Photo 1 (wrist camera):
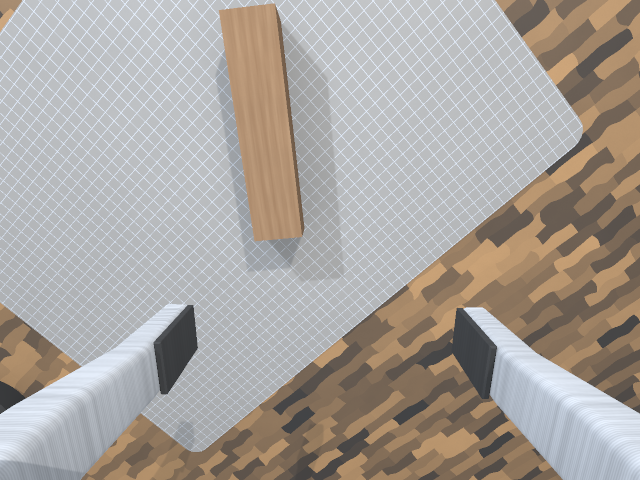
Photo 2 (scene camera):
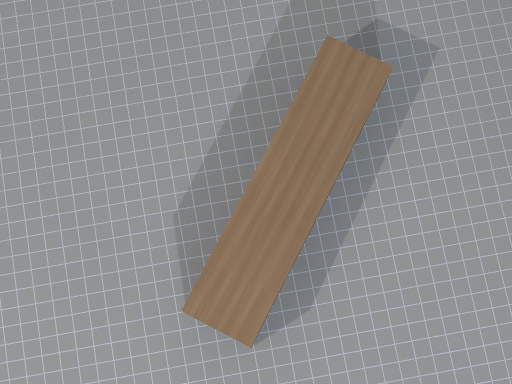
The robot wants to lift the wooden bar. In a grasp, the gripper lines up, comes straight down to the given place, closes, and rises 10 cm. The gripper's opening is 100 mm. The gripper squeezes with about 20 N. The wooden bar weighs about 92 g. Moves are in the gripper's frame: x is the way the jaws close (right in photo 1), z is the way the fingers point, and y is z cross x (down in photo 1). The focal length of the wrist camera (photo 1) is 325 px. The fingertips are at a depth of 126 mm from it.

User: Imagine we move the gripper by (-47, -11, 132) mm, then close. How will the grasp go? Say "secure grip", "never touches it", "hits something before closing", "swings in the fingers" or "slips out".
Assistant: secure grip

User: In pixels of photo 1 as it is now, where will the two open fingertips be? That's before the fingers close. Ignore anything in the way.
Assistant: (199, 226) and (328, 227)

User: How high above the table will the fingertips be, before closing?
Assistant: 15 mm

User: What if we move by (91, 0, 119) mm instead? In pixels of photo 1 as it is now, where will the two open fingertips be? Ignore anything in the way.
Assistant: (379, 246) and (515, 247)

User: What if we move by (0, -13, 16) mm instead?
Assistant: (207, 279) and (442, 282)

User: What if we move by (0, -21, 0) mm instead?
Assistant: (190, 275) and (459, 277)

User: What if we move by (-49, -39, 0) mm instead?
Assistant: (50, 227) and (326, 229)

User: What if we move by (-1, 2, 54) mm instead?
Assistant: (231, 280) and (412, 281)

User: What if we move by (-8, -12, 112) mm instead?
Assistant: (243, 230) and (383, 231)

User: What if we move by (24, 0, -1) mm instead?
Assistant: (258, 328) and (517, 331)
